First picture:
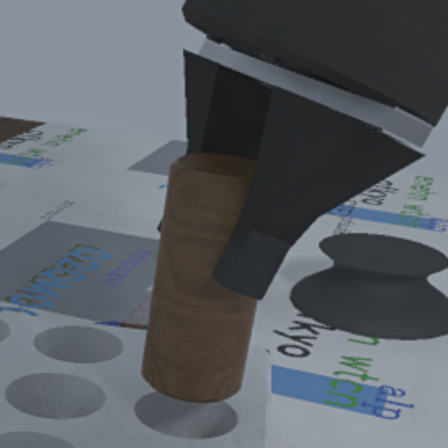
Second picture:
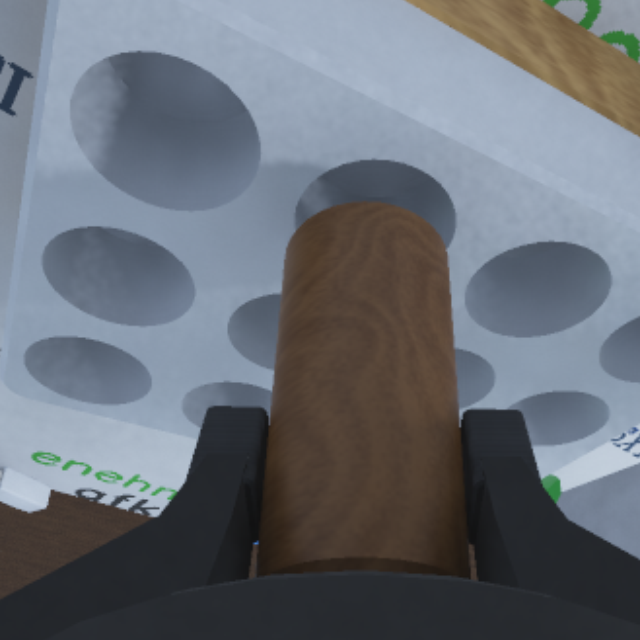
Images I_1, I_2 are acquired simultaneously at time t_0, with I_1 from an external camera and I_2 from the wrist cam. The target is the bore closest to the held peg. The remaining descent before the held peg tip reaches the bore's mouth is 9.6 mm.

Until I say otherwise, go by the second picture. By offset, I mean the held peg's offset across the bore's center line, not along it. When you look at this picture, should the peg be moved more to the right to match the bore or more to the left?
right
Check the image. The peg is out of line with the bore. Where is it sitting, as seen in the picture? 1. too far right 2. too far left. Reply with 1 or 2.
2
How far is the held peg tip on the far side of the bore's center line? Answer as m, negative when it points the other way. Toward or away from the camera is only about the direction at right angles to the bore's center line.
-0.0010
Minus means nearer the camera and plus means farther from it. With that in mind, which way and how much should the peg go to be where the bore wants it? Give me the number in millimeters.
+1.0 mm
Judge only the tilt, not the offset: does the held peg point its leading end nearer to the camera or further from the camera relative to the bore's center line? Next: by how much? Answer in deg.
further, 2 degrees
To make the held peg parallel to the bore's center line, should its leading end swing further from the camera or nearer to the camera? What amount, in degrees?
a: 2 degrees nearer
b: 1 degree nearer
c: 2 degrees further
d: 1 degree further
a
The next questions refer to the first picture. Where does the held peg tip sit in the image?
[190, 382]
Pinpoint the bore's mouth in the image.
[185, 413]
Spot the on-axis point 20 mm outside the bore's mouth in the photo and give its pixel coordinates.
[192, 354]
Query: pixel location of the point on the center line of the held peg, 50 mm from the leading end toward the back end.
[216, 226]
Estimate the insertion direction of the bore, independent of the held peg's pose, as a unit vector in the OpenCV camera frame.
[-0.05, 0.91, 0.41]
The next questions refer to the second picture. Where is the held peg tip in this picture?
[366, 259]
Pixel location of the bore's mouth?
[375, 226]
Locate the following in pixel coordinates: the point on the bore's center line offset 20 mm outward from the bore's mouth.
[374, 306]
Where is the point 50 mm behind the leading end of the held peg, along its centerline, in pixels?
[364, 496]
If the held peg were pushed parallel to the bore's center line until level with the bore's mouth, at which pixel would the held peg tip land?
[367, 222]
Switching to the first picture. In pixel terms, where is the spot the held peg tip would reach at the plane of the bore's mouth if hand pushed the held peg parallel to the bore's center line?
[186, 410]
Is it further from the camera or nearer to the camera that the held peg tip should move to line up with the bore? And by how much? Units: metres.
nearer, 0.0019 m
